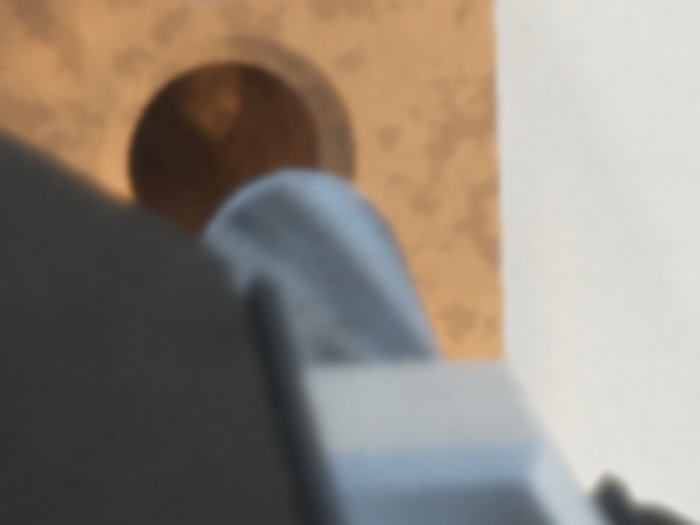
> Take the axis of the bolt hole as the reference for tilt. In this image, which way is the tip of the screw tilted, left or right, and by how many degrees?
Right, 6 degrees
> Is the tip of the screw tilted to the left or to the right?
The tip is tilted to the right.
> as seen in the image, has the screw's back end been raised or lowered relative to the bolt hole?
it's been lowered.
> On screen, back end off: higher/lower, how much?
Lower, 5°
